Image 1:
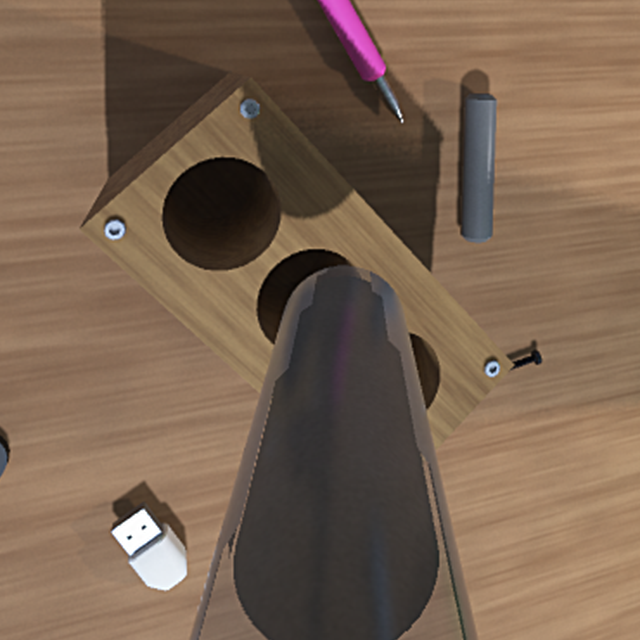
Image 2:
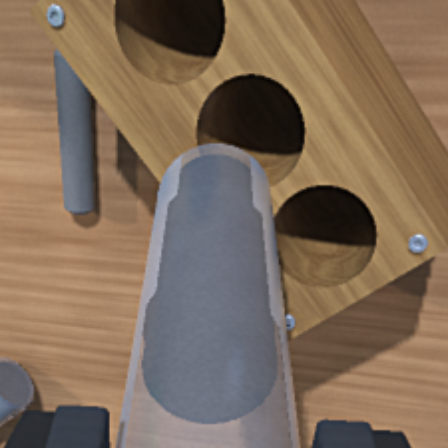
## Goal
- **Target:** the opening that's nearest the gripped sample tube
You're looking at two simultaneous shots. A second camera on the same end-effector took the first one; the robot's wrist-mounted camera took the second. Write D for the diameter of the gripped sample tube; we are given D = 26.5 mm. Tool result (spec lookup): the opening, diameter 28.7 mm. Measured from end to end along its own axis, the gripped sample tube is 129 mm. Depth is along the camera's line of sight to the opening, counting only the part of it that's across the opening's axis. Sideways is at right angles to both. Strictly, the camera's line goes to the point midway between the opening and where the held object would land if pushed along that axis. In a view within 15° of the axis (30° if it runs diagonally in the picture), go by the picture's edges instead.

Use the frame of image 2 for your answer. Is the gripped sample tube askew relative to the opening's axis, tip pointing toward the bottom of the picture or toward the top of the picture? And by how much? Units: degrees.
Up, 1°
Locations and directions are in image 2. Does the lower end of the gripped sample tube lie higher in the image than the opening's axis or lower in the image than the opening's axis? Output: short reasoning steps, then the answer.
Tip at (213, 200), opening at (249, 135)
Gap along the axis ≈ 31.3 mm
Pushed straight in, it lands at (244, 159)
Its miss has a component of 24.5 px toward the bottom of the picture
Scale that way ≈ 4.01 px/mm
Offset = 24.5 / 4.01 = 6.1 mm
Answer: Lower
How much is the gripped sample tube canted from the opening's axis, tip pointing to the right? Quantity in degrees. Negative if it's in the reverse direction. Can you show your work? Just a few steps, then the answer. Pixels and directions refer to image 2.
Tip at (213, 200)
50 mm back along its center line: (211, 305)
If it were straight, that would be at (145, 292)
The difference has a component of 63.9 px to the right
At about 5.18 px/mm, that's 63.9 / 5.18 = 12.3 mm
Its rear end leans asin(12.3 / 50) = 14° that way, so its tip points to the left
Answer: -14
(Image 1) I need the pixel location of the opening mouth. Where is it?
(312, 302)
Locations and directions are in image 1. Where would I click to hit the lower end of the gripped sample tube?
(344, 324)
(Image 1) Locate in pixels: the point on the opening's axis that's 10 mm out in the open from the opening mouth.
(319, 316)
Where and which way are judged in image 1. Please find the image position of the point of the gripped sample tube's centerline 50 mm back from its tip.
(340, 453)
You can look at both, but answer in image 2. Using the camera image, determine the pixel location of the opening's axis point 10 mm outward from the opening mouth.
(240, 146)
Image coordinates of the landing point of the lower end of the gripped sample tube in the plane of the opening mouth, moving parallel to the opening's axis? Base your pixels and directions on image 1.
(315, 279)
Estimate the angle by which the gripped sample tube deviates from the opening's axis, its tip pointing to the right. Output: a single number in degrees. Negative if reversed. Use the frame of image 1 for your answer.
12
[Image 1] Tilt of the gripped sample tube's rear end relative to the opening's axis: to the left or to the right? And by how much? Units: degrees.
Left, 12°
